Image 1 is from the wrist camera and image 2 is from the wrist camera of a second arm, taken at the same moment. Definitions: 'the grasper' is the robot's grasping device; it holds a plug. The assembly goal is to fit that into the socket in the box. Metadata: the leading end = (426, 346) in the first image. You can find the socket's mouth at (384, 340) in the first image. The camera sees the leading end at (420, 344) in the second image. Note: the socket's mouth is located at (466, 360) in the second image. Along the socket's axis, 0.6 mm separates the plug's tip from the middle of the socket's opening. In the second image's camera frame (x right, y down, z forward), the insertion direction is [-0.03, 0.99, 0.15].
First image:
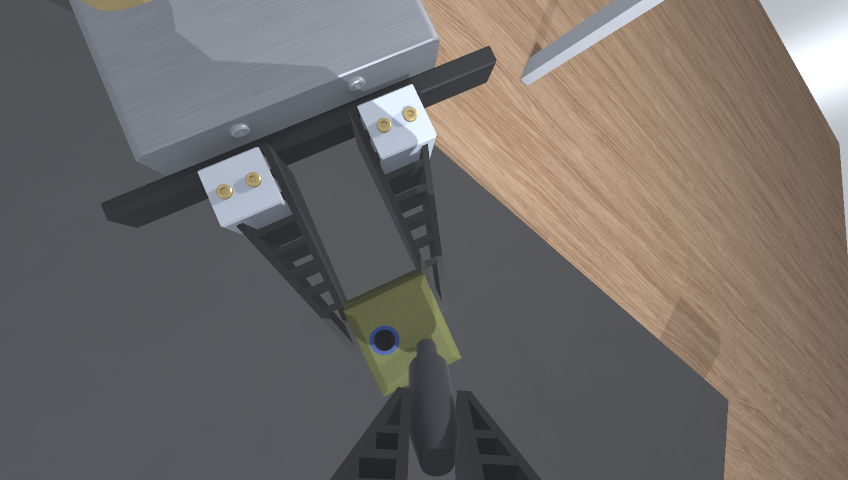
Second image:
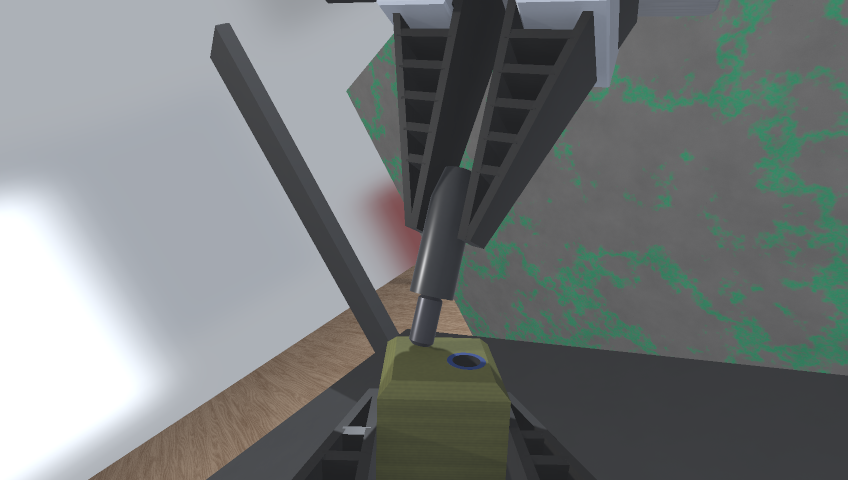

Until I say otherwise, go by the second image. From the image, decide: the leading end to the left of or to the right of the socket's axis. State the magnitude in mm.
Left, 9.9 mm
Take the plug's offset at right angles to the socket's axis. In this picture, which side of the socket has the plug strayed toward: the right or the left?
It has strayed toward the left.
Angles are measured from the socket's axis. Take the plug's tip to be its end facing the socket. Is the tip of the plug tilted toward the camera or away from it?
toward
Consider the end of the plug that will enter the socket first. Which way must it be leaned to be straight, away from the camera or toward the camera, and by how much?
Away from the camera, 13°
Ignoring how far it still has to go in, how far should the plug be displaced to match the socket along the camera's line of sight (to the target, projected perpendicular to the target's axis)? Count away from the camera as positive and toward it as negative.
-5.5 mm
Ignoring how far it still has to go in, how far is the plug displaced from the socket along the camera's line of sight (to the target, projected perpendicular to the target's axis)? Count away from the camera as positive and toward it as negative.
+5.5 mm
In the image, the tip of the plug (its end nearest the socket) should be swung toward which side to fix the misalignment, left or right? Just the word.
right
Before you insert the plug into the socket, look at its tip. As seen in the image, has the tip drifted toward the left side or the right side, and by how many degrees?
The left side, 10 degrees
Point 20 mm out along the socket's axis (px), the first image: (388, 363)
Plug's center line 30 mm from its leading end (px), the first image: (433, 425)
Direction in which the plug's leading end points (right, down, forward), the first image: [-0.05, -0.29, 0.95]
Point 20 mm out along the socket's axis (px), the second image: (471, 265)
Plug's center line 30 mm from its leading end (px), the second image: (449, 211)
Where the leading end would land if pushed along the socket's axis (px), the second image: (420, 347)
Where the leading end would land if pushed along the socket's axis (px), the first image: (425, 345)
